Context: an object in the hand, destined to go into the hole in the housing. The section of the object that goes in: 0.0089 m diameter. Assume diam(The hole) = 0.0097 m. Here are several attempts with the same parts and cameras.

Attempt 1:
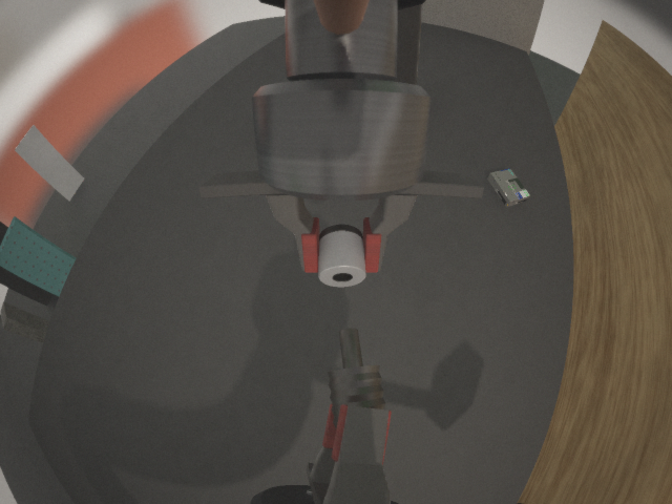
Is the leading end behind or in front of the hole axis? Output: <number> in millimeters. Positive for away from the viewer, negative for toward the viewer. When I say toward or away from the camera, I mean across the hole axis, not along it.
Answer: 4
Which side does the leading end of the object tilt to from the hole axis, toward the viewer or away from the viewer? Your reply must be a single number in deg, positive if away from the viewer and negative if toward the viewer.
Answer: -1.1
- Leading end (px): (348, 330)
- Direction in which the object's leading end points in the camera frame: [-0.12, -0.85, 0.51]

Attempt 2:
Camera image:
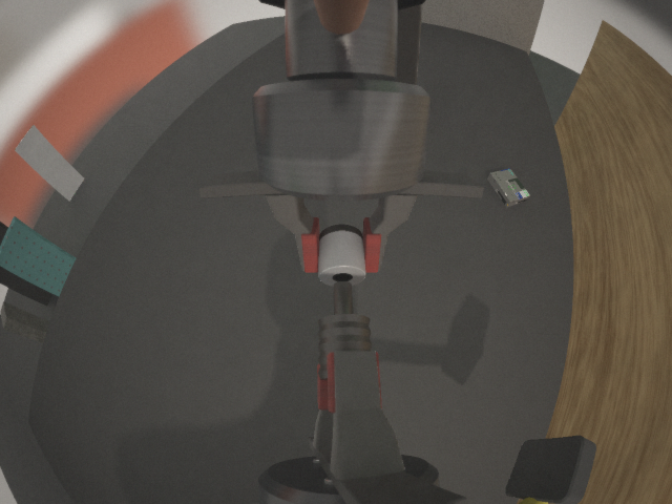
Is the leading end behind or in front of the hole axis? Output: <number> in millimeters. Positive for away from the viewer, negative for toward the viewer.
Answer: 0
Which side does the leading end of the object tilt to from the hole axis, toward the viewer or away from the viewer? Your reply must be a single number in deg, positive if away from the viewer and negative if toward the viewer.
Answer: 0.1
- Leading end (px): (342, 284)
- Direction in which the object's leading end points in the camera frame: [-0.04, -0.85, 0.53]

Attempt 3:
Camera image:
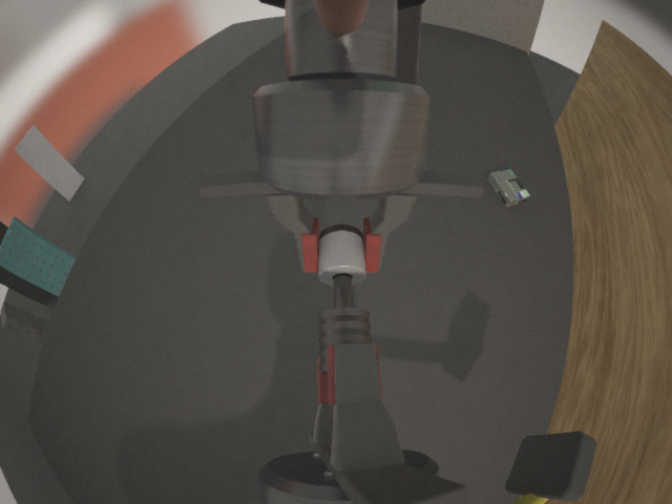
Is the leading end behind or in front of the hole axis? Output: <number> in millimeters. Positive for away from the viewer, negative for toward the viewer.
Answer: 0
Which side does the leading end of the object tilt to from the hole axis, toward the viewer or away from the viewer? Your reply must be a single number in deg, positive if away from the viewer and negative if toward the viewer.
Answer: 0.0
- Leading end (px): (342, 279)
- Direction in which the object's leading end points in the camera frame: [-0.04, -0.85, 0.53]

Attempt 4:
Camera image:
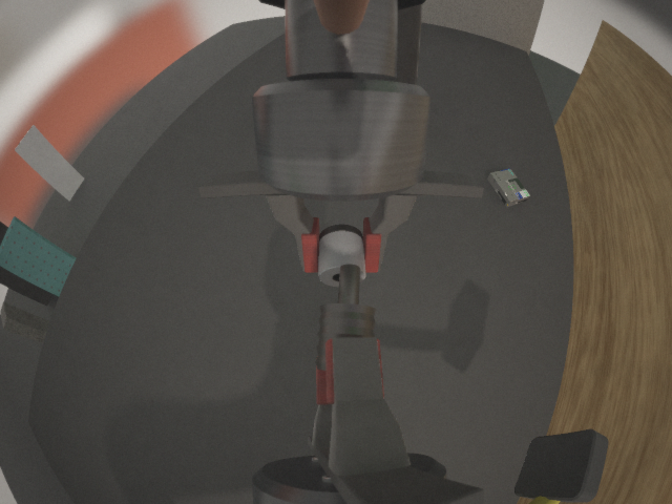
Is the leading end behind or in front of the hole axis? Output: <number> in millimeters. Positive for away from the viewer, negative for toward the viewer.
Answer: -13
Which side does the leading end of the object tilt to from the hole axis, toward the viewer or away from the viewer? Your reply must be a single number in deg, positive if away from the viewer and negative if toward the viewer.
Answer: -9.2
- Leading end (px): (350, 267)
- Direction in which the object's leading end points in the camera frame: [0.06, -0.92, 0.38]

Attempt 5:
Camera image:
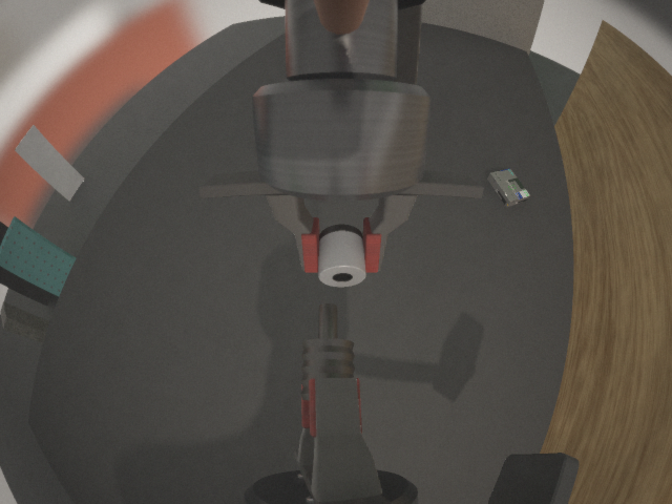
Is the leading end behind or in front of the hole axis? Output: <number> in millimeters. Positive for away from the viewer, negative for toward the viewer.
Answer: 4
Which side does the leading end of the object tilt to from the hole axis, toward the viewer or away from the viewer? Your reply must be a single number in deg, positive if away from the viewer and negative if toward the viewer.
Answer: 0.4
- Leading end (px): (328, 306)
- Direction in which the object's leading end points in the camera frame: [-0.02, -0.85, 0.53]

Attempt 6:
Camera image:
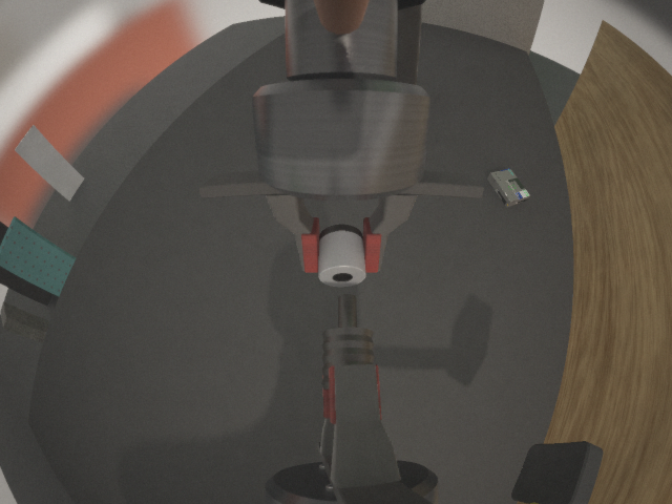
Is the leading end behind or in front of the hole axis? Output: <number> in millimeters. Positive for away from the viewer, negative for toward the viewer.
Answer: 5
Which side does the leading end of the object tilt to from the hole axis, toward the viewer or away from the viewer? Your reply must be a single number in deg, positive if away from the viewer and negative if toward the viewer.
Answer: 0.3
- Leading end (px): (347, 297)
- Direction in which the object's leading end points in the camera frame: [-0.01, -0.85, 0.53]
